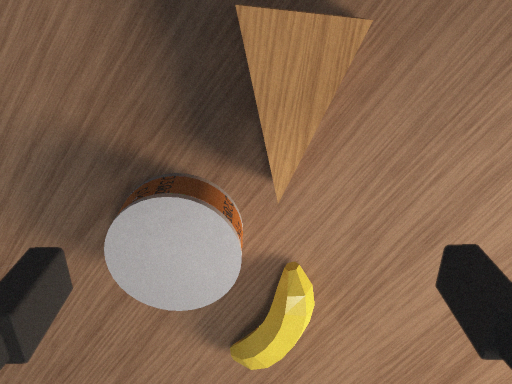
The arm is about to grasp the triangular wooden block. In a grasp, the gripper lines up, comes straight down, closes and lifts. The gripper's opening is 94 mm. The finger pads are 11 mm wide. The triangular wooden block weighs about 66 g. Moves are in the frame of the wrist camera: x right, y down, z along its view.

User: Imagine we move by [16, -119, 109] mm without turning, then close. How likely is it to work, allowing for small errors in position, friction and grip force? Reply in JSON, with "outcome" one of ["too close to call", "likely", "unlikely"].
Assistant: {"outcome": "too close to call"}

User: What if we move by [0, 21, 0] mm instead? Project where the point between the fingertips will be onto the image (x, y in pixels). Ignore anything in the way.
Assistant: [254, 348]

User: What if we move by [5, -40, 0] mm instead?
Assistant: [274, 110]

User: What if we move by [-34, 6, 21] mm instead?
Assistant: [144, 273]

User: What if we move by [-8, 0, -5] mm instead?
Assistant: [222, 271]

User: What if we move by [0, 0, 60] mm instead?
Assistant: [255, 239]

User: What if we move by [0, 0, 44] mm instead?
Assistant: [254, 244]

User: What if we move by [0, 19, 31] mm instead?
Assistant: [254, 309]

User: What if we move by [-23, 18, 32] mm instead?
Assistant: [185, 304]
